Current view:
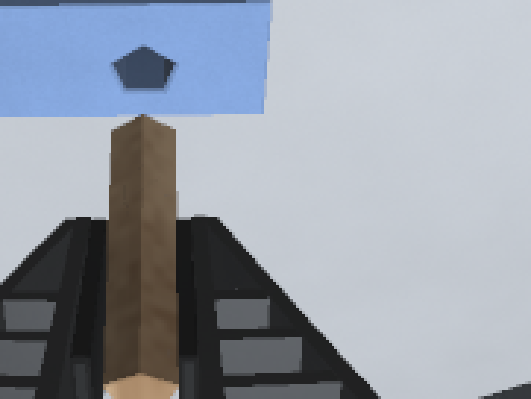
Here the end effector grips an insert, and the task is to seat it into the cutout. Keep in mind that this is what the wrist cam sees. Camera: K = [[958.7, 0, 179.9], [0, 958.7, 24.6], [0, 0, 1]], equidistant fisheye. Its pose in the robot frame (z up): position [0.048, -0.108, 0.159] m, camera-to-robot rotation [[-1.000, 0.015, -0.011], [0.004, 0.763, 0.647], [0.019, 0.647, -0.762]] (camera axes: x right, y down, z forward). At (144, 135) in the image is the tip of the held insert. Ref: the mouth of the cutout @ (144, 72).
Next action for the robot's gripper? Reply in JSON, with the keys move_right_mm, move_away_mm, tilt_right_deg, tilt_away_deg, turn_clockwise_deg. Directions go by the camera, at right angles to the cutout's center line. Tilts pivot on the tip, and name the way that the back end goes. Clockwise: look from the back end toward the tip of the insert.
{"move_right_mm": -0.1, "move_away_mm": -3.7, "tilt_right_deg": 0, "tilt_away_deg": -2, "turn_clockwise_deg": 0}

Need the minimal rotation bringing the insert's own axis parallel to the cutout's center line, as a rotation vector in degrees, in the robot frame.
[2, 0, 0]

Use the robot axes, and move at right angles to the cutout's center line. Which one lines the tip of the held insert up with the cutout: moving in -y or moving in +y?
-y

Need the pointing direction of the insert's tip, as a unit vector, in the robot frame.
[0.00, -0.03, -1.00]

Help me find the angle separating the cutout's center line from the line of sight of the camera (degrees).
43°

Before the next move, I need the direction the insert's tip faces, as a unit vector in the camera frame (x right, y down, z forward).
[-0.02, -0.67, 0.75]

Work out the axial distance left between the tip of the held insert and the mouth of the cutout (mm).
11.3 mm

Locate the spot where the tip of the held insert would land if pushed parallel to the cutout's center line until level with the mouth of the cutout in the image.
(144, 88)
